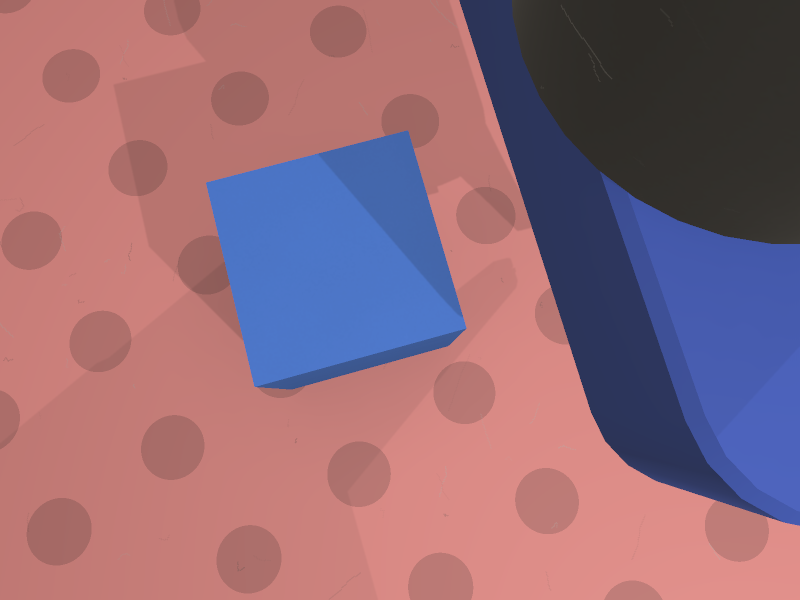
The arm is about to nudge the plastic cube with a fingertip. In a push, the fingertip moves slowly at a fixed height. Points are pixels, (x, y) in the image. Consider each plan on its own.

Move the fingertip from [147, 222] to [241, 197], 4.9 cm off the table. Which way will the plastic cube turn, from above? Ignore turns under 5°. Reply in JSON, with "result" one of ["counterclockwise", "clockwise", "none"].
{"result": "clockwise"}

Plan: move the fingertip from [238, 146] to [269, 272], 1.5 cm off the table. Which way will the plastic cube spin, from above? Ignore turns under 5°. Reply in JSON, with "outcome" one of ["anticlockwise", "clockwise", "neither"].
{"outcome": "anticlockwise"}

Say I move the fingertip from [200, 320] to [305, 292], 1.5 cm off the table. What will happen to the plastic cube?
It slides along with almost no turn.

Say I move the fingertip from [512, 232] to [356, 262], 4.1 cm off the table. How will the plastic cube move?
It slides along with almost no turn.

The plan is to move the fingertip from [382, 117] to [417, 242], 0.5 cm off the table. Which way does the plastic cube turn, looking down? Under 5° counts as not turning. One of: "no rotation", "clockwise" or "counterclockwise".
clockwise

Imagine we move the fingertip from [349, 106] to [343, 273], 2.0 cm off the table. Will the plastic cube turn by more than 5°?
No
